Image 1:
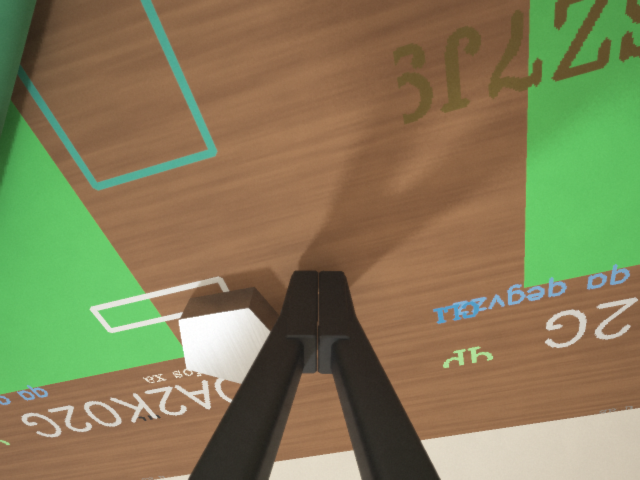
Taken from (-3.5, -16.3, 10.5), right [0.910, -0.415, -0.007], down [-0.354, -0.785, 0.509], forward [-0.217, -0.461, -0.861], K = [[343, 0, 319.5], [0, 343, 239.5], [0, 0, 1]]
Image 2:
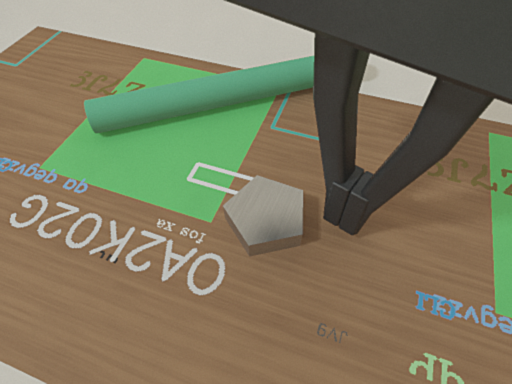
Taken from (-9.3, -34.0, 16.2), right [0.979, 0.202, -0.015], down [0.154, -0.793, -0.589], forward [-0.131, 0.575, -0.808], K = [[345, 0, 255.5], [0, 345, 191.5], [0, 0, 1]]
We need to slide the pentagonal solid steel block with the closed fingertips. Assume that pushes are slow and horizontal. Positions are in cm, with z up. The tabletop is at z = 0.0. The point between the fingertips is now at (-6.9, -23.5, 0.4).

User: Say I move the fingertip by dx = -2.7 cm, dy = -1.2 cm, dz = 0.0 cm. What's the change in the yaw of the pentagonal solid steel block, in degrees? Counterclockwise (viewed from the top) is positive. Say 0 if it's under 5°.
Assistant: -16
